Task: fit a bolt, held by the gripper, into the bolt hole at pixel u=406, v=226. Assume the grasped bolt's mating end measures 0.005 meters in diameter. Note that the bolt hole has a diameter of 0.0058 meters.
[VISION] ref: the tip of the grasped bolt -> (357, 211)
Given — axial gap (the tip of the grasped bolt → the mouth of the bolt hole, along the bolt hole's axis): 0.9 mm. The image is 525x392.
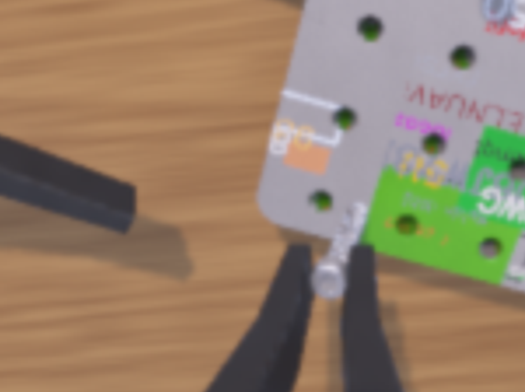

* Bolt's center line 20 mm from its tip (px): (342, 247)
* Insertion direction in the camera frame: [0.00, -0.42, 0.91]
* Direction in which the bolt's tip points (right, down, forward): [0.11, -0.41, 0.90]
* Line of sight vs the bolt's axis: 25.5°
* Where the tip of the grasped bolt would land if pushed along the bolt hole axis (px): (357, 210)
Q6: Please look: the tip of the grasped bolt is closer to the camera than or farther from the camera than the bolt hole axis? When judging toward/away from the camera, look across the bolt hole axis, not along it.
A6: Closer
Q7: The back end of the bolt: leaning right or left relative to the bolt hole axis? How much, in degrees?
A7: 6.4° left
